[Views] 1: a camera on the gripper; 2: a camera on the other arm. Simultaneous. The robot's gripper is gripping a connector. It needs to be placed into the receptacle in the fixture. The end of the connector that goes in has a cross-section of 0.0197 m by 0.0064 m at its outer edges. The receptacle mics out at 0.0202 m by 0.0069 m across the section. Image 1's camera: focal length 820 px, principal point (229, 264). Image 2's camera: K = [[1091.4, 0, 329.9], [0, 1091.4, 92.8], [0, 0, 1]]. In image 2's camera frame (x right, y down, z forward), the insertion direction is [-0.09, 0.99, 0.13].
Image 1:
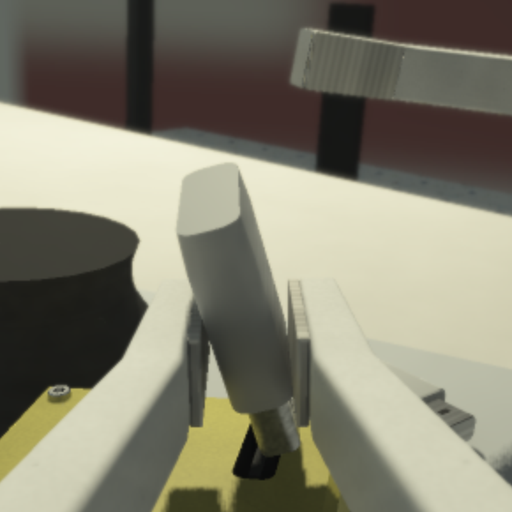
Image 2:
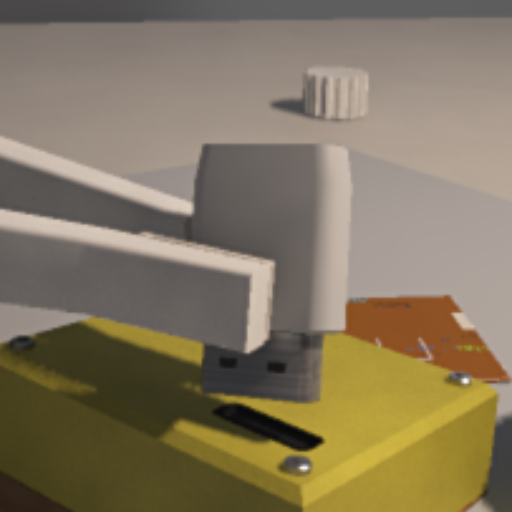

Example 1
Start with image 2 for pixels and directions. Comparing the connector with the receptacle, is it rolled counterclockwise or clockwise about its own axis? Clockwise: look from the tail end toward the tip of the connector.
counterclockwise

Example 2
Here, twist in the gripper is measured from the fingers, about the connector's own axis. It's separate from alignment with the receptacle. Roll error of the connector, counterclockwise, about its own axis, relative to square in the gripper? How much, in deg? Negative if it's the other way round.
1.3

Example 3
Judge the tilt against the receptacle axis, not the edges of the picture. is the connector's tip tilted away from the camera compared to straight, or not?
no

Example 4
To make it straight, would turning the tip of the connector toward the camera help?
No

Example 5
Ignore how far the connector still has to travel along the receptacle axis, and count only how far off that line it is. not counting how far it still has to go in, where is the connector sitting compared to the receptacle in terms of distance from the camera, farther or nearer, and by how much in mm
nearer, 2 mm

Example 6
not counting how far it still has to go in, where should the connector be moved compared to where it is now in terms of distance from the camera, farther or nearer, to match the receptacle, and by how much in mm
farther, 2 mm

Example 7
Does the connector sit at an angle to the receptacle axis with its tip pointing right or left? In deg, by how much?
right, 2.0 degrees
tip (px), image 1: (277, 415)
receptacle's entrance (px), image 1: (262, 445)
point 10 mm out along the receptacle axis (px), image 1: (261, 391)
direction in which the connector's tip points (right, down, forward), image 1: [0.27, 0.86, 0.43]
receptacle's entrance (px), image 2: (267, 426)
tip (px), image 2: (259, 396)
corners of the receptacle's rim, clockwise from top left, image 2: (206, 412), (234, 400), (329, 440), (303, 454)
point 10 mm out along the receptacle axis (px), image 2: (272, 366)
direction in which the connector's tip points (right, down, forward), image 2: [-0.05, 0.99, -0.15]
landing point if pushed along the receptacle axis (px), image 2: (256, 430)
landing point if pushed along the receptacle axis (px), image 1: (278, 447)
